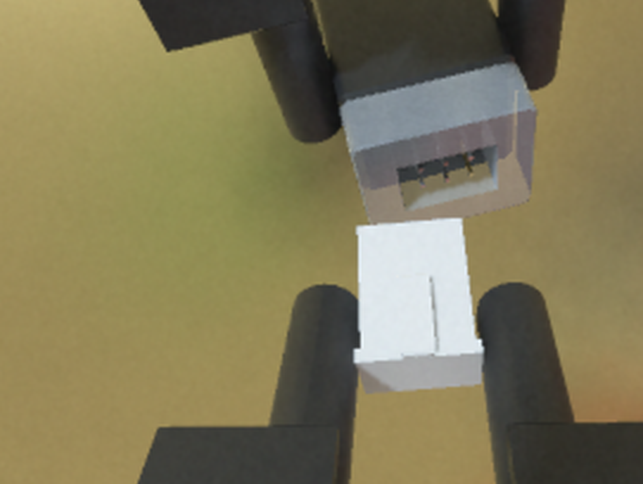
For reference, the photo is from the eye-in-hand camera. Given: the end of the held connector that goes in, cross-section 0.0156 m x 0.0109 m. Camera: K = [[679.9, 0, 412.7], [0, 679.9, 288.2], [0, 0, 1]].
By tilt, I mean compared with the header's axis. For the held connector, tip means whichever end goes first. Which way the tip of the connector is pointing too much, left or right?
It points too much to the right.
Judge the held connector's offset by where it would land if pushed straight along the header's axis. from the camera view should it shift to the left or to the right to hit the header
to the right
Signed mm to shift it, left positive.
-9 mm
